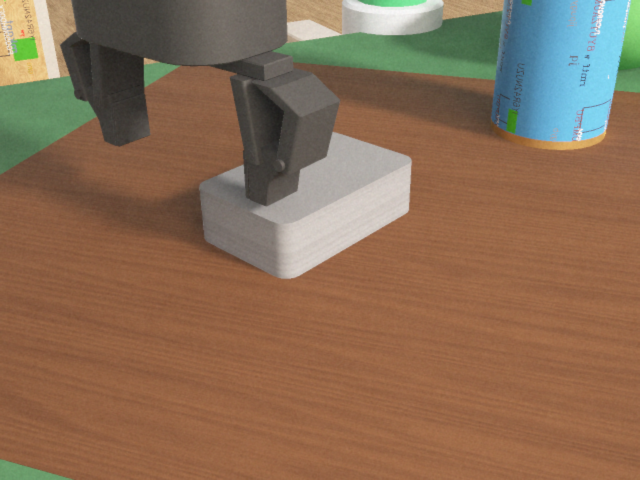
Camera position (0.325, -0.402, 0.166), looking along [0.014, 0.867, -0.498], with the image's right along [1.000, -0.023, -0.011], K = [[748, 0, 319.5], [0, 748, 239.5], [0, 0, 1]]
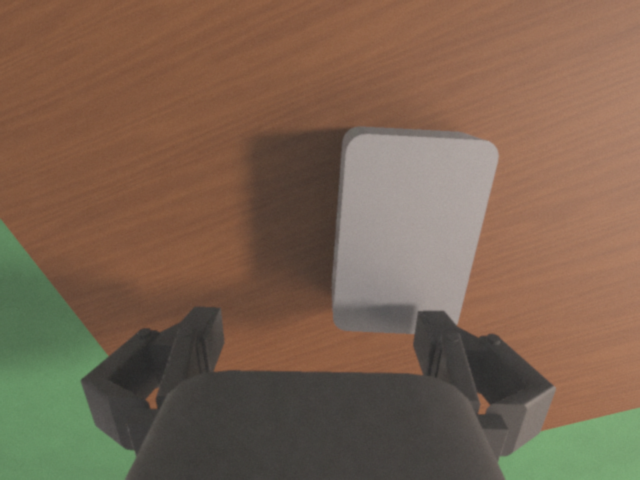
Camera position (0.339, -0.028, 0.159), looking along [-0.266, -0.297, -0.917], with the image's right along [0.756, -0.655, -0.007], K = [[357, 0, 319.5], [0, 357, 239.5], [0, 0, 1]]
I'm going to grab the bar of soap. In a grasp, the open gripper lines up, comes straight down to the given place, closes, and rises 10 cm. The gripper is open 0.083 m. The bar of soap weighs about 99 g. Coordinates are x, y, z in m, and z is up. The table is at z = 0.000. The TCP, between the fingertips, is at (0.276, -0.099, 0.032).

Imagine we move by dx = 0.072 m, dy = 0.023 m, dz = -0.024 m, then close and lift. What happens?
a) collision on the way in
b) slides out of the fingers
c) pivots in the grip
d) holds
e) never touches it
d

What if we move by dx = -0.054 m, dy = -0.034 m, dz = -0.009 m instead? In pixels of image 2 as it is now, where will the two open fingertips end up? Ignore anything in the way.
(205, 410) and (363, 412)

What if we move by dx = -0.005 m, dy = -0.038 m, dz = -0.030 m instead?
(282, 339) and (435, 341)

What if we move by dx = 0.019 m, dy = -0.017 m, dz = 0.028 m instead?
(273, 374) and (503, 378)

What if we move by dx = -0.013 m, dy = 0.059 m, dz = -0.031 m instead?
(128, 221) and (304, 224)
